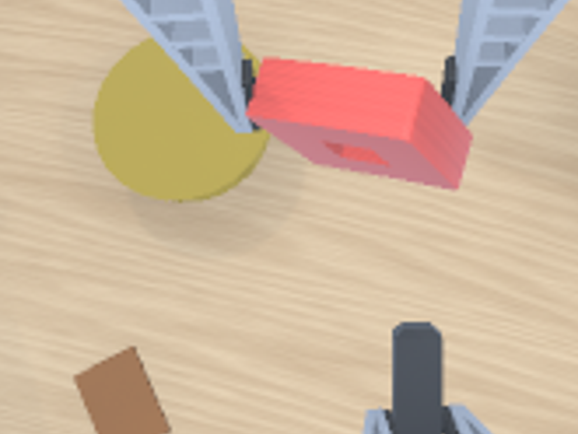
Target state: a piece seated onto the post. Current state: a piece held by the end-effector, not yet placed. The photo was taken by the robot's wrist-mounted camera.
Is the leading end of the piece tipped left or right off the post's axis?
left
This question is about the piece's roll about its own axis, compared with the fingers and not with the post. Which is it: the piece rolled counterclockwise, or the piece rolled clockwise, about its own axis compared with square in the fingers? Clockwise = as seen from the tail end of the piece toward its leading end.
clockwise
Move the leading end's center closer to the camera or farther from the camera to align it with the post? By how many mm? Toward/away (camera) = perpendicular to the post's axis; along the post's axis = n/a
Hard to tell from this view: somewhere between 1 mm farther and 15 mm farther. A closer look or another angle would help.
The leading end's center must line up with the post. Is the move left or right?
right
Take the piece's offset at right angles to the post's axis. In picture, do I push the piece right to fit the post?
Yes
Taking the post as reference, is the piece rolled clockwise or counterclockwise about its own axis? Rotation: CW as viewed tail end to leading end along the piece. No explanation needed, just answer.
clockwise
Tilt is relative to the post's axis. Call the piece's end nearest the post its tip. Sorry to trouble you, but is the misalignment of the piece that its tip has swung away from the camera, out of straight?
No
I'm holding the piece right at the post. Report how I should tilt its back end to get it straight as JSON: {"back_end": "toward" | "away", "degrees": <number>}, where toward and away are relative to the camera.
{"back_end": "toward", "degrees": 15}
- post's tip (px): x=416, y=325
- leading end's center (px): x=355, y=153
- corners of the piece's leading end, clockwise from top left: x=241, y=114, x=408, y=140, x=460, y=192, x=314, y=164
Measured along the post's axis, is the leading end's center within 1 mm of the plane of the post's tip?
no
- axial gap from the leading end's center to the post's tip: 33 mm
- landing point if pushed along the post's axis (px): x=358, y=328
